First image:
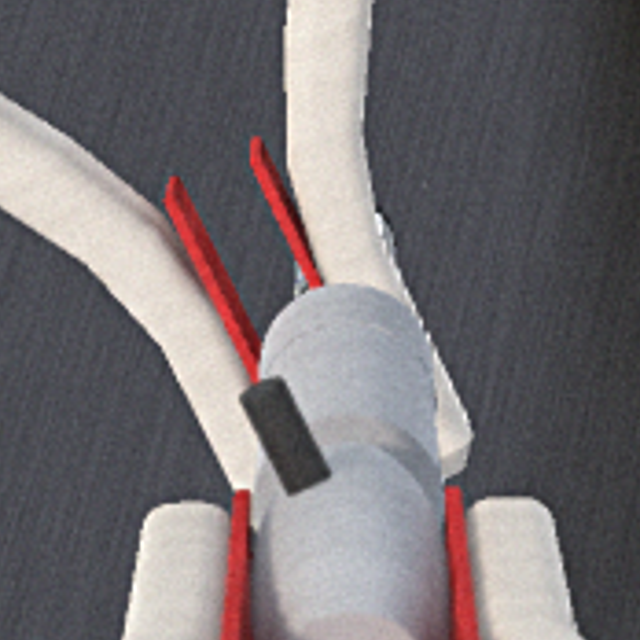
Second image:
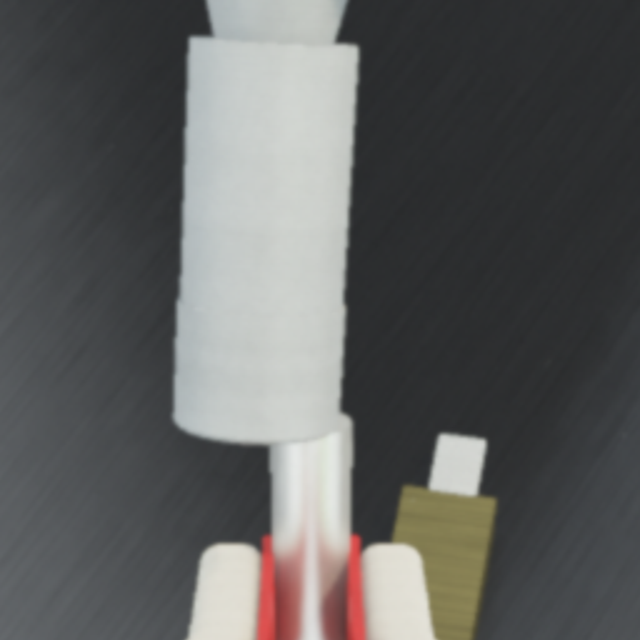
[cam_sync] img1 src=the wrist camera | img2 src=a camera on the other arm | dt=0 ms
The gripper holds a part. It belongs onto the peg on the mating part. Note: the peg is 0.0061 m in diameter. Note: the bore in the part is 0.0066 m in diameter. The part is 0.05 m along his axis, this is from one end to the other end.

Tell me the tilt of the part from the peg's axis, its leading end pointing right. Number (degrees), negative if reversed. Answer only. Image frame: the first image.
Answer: +0.2
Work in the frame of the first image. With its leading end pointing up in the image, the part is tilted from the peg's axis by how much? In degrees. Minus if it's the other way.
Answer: +7.1
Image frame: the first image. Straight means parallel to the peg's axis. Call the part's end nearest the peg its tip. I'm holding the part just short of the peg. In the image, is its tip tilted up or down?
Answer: Up
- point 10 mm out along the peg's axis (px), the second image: (311,295)
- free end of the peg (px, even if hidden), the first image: (360,515)
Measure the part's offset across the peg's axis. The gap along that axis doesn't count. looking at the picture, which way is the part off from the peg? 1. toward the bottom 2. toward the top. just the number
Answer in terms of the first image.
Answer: 2
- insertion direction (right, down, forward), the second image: [0.00, 0.91, 0.41]
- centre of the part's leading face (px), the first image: (346,364)
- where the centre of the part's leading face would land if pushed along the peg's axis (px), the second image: (256,472)
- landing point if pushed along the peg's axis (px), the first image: (345,354)
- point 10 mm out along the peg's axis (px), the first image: (362,552)
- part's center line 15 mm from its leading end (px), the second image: (266,210)
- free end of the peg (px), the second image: (311,422)
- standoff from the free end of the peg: 4 mm
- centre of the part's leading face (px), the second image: (255,425)
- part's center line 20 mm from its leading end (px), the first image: (348,468)
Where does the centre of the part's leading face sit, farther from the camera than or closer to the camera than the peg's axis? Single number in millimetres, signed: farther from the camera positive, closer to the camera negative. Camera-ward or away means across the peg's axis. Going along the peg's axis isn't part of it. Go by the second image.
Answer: -11
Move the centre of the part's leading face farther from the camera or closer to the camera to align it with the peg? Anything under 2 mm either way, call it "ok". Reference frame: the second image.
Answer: farther
